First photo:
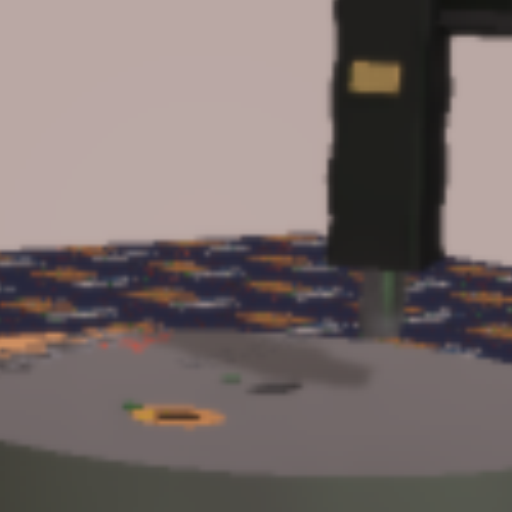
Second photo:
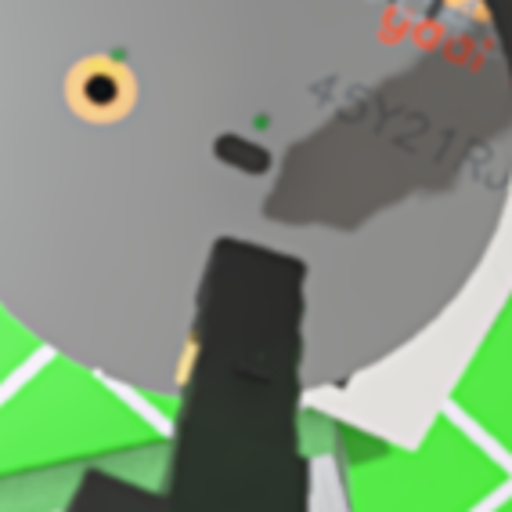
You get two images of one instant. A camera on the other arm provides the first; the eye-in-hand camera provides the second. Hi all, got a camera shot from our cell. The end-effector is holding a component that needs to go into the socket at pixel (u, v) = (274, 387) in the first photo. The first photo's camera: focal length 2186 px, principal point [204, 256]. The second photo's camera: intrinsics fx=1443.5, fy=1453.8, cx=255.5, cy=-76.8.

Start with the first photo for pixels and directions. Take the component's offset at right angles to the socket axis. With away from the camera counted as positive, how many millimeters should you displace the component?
-1.7 mm
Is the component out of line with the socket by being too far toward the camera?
No
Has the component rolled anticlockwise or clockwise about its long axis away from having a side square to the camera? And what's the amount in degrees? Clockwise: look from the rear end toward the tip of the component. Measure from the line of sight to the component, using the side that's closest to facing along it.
Can't tell exactly from this view: probably between 34 degrees clockwise and 1 degree clockwise. A closer look or another angle would help.
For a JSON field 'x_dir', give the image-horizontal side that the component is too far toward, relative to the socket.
right
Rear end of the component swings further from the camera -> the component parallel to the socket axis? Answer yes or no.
yes
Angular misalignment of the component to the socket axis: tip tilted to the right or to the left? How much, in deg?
1 degree right
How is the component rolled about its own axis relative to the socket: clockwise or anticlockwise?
anticlockwise
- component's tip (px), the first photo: [381, 336]
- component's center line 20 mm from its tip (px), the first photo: [389, 143]
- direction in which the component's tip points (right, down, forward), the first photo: [-0.03, 0.99, 0.16]
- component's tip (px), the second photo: [254, 252]
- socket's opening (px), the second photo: [243, 154]
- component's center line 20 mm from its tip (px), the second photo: [245, 337]
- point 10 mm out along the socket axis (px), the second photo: [241, 190]
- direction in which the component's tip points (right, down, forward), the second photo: [0.05, -0.26, 0.96]
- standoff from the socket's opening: 5.7 mm
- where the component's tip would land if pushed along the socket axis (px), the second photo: [255, 230]
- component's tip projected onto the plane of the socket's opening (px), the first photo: [378, 390]
